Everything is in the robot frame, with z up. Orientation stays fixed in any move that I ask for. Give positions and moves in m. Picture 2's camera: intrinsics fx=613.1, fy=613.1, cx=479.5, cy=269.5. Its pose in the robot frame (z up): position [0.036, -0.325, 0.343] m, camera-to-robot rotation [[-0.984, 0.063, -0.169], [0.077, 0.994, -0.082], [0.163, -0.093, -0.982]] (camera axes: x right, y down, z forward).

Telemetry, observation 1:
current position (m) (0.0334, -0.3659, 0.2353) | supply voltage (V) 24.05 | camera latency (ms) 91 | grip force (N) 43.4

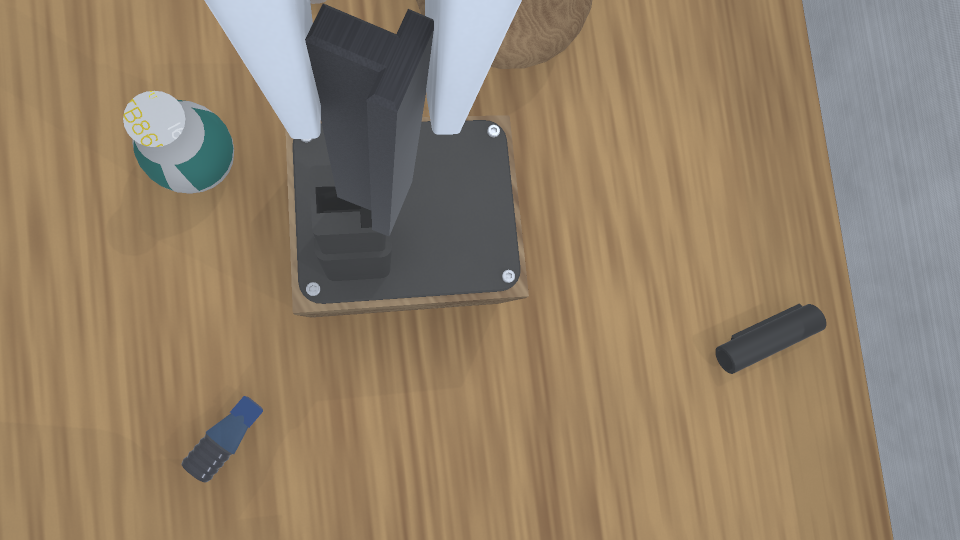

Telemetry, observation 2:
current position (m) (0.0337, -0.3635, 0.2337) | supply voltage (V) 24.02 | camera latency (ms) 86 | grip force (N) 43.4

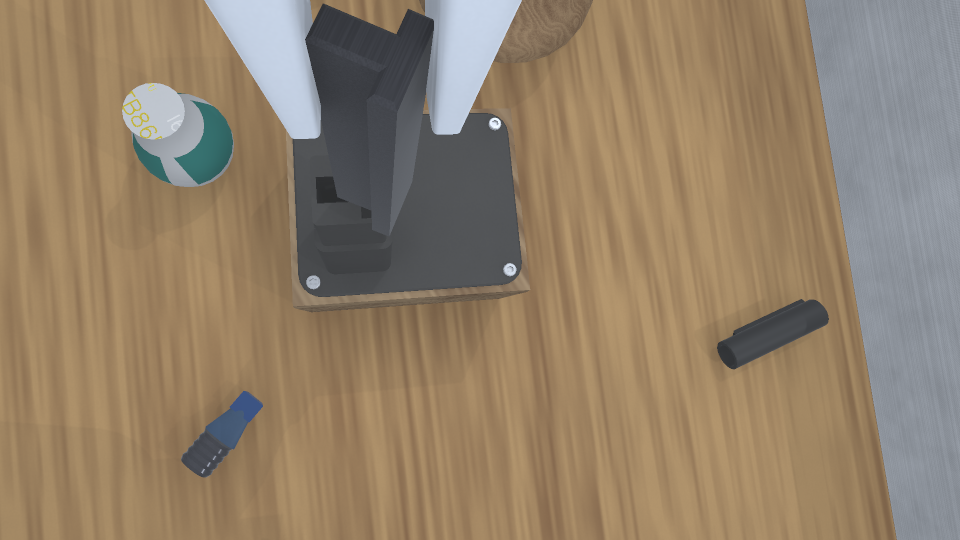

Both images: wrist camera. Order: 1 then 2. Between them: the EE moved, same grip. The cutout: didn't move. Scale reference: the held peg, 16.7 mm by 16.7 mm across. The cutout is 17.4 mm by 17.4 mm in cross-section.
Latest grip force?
43.4 N
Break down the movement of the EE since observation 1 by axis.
(0.0003, 0.0024, -0.0016)
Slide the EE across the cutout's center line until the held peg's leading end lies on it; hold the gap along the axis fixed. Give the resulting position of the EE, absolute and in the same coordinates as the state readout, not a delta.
(0.0400, -0.3681, 0.2333)
